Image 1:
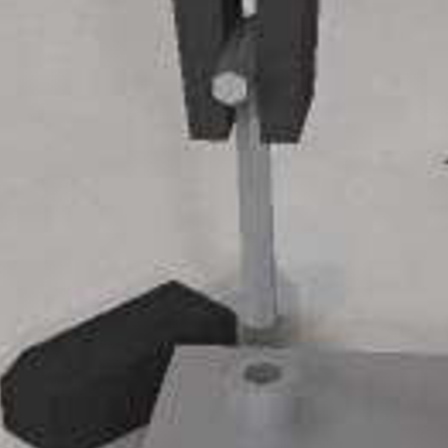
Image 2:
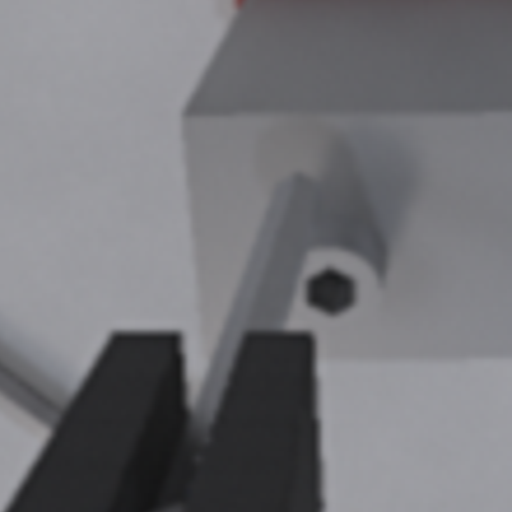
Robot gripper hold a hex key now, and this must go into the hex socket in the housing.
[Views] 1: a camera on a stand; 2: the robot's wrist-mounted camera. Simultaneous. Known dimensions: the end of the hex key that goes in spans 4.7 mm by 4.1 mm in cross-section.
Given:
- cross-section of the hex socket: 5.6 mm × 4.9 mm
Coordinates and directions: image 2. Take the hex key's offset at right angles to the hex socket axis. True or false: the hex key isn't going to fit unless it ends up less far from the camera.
False

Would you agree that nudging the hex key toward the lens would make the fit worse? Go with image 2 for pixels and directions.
Yes

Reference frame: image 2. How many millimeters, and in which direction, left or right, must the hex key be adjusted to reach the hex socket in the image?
5.4 mm, right

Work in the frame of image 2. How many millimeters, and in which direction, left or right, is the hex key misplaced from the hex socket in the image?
5.4 mm, left

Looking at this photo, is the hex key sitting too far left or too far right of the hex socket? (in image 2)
It's sitting too far left.
